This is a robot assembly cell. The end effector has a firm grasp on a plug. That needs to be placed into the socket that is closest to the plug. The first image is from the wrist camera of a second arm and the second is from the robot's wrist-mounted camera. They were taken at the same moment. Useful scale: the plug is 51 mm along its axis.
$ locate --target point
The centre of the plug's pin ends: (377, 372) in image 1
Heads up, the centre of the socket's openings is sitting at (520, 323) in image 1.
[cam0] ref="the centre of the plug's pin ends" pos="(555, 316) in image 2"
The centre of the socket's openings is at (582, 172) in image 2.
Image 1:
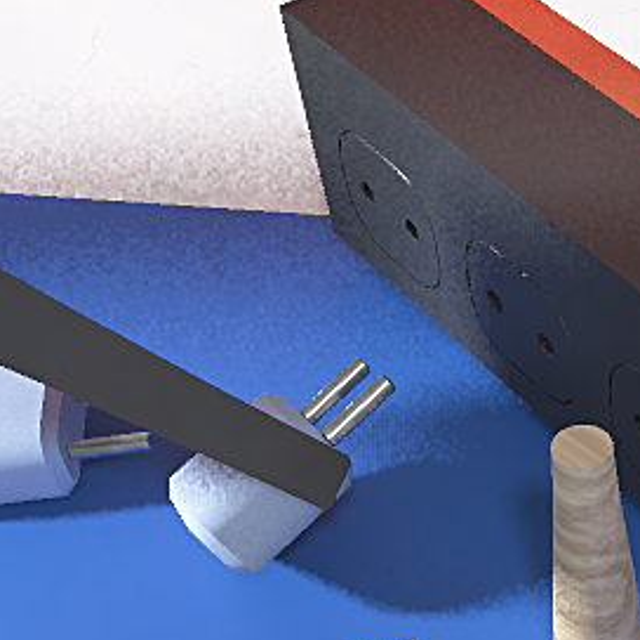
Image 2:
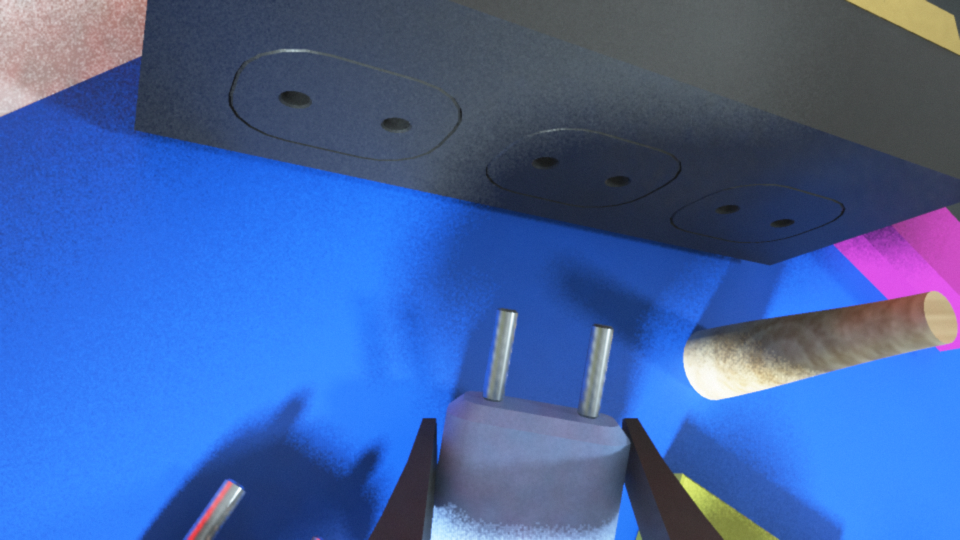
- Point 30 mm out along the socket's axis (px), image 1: (407, 383)
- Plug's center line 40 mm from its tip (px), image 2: (521, 516)
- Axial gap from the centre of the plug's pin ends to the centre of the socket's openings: 33 mm
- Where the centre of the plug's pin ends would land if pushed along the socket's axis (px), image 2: (551, 166)
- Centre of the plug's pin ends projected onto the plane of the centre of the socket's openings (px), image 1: (500, 307)
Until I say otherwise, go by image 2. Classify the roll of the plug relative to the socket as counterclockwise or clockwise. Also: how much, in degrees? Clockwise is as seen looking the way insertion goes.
Counterclockwise, 27.6 degrees
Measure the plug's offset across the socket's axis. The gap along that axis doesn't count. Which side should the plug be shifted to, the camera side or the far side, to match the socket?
The far side, 4 mm.
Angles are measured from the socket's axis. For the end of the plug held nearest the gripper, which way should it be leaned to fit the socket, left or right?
right
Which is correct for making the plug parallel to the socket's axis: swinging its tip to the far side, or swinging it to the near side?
Far side
